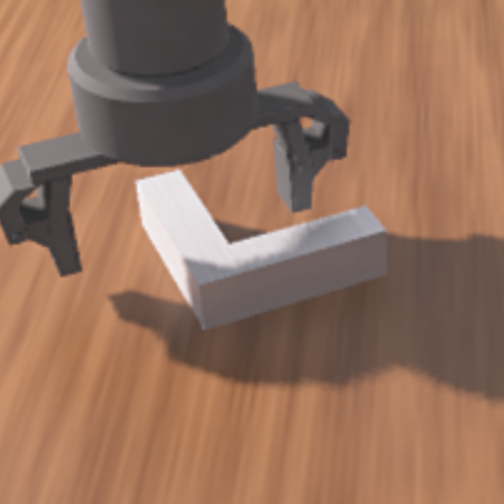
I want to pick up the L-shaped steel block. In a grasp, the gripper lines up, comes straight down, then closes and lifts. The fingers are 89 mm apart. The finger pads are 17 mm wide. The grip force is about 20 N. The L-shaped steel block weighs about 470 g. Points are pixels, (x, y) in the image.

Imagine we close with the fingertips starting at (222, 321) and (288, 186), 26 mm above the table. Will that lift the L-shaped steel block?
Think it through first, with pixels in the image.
Way in: clear.
Between the pads: nothing. They close 3 mm short of it.
Answer: No
